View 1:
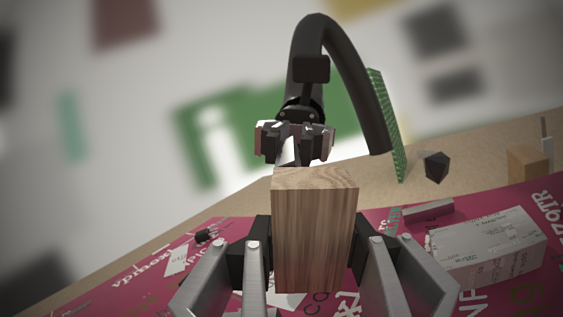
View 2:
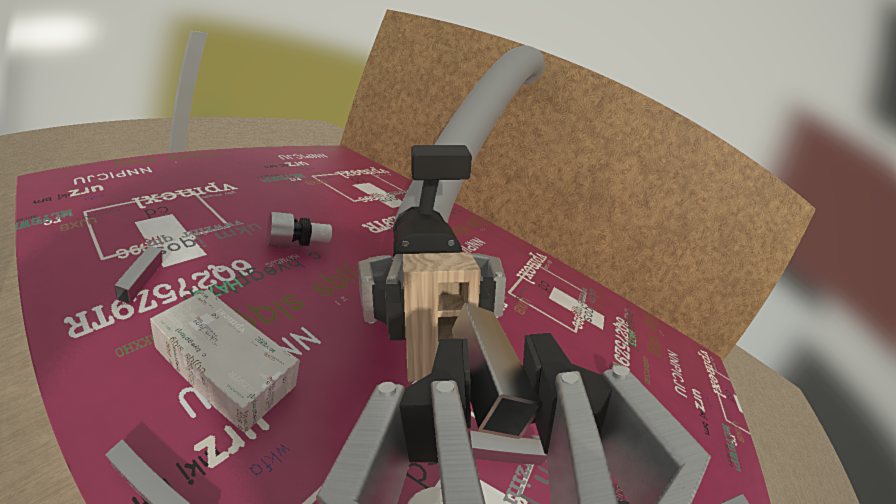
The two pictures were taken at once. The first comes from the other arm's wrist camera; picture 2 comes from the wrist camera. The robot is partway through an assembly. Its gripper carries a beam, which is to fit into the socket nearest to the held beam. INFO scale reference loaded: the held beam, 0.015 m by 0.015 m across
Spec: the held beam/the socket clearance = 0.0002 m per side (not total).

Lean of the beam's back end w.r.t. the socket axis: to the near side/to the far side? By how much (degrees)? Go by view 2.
3° to the near side

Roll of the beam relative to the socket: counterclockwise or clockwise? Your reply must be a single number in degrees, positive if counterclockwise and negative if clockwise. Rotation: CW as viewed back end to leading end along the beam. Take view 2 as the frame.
-23

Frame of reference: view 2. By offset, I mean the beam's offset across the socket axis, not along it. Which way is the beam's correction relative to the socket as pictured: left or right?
Left

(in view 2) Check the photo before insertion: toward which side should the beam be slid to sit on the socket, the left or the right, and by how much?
The left, 5 mm

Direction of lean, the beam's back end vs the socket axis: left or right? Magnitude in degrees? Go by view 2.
0°

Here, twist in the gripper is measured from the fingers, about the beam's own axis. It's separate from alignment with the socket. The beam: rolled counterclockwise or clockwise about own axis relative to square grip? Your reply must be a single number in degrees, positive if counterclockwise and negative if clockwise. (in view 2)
-26
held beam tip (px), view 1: (288, 173)
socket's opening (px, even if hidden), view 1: (298, 191)
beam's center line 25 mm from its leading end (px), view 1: (288, 160)
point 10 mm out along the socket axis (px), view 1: (297, 183)
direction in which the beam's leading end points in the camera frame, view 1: [-0.03, 0.34, -0.94]
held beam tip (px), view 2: (473, 322)
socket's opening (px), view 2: (453, 297)
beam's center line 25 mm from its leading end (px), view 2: (484, 351)
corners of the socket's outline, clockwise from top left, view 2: (438, 283), (469, 282), (467, 310), (438, 311)
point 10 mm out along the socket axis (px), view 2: (456, 306)
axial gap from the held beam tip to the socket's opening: 27 mm
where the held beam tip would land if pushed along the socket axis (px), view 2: (463, 296)
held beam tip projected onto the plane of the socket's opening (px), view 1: (289, 191)
